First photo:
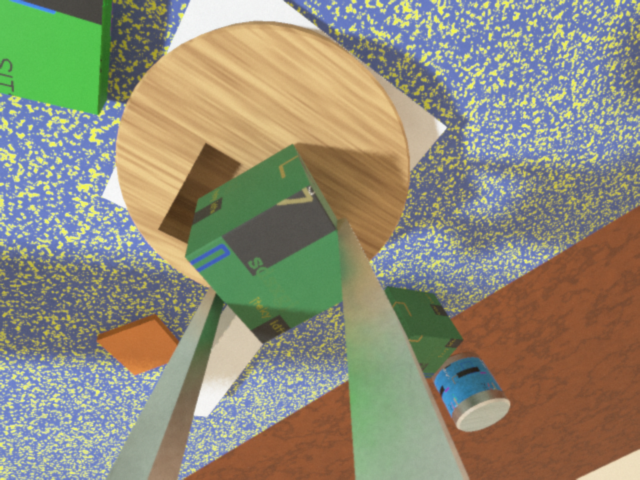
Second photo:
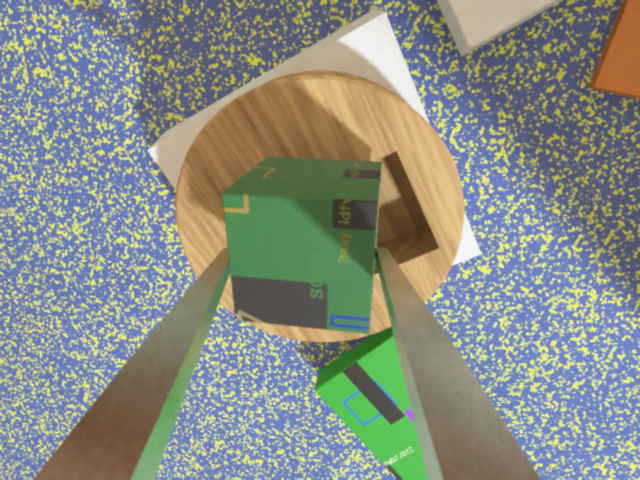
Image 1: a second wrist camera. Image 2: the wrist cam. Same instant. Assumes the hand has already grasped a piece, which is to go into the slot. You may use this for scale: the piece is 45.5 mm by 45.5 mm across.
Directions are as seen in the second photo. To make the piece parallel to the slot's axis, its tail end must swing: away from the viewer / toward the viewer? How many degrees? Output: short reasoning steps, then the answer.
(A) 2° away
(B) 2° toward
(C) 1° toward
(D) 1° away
Leading end at (323, 213)
30 mm back along its center line: (309, 243)
If it were straight, that would be at (319, 245)
The difference has a component of 2.2 px toward the viewer
At about 2.57 px/mm, that's 2.2 / 2.57 = 0.9 mm
Its tail end leans asin(0.9 / 30) = 2° that way, so its leading end points away from the viewer
=> A
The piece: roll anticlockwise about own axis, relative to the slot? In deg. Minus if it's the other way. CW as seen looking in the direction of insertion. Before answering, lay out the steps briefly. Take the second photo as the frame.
Across its leading end, its midline runs from (271, 210) to (377, 216)
Matched to the slot, that would run from (278, 232) to (372, 192)
So it's rolled about 28° clockwise
=> -28
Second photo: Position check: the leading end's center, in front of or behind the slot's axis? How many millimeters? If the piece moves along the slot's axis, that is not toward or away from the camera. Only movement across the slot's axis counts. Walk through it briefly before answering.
The second photo: leading end at (323, 213), slot at (366, 225)
The first photo: leading end at (273, 213), slot at (230, 215)
Let g be the gap along the axis, d the offset away from the second photo's camera, and s the offset to the right in the second photo
s ≈ -18.1 mm
In the second photo it looks -7.6 mm out along the axis: 0.41 g + 0.9 d + 0.12 s = -7.6
In the first photo it looks -6.0 mm out along the axis: 0.48 g - 0.55 d + 0.68 s = -6.0
Solving: g = 4.1 mm, d = -7.9 mm
=> 7.9 mm in front
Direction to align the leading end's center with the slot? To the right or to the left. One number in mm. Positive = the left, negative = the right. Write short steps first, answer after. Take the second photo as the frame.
Leading end at (323, 213), slot at (366, 225)
Gap along the axis ≈ 4.2 mm
Pushed straight in, it lands at (323, 209)
Its miss has a component of 42.5 px to the left
Scale that way ≈ 2.34 px/mm
Offset = 42.5 / 2.34 = 18.2 mm
=> -18.2
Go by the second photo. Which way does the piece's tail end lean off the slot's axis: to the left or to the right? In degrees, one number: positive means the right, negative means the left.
-7
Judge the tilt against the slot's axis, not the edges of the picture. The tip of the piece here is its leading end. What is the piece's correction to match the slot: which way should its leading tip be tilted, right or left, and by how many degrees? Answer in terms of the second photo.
Left, 7 degrees
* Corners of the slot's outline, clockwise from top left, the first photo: (205, 142), (304, 200), (251, 275), (157, 229)
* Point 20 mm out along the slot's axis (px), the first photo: (224, 238)
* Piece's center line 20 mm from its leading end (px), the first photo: (277, 234)
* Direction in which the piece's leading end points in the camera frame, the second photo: [0.16, -0.41, 0.90]
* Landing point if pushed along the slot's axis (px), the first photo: (274, 209)
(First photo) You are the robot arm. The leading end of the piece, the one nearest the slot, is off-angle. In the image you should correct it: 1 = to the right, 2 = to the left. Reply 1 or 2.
1
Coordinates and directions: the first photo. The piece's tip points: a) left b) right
a
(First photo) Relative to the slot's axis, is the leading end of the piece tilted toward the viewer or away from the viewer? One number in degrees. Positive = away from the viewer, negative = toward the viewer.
4
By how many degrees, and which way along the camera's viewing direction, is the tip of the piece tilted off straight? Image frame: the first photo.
4° away from the camera
